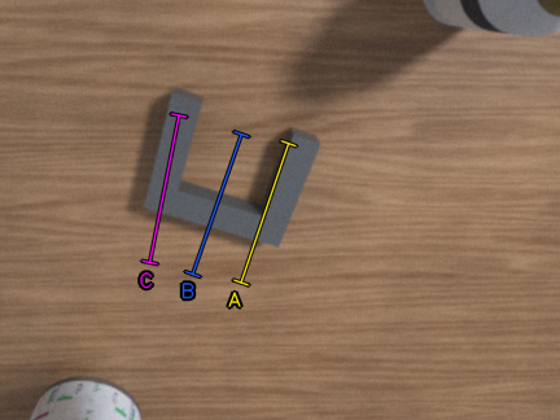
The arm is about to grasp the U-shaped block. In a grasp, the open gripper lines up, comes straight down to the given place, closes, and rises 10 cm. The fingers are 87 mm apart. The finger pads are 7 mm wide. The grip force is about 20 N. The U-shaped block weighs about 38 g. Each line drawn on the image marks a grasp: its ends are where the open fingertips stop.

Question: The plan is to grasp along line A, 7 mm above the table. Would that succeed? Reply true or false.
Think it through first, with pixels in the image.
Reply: Open fingertips: (241, 282) and (288, 143)
Way in: a finger hits the U-shaped block at (297, 149).
Answer: false
